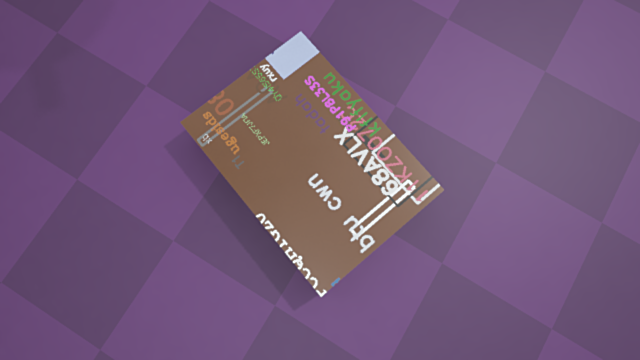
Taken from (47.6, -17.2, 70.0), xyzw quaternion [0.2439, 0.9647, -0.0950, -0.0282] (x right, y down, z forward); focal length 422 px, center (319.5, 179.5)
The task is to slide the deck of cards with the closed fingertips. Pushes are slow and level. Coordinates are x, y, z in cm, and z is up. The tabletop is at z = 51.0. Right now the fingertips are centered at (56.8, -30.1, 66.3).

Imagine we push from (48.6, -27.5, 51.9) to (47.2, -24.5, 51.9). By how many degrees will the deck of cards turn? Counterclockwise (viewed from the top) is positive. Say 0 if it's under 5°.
0
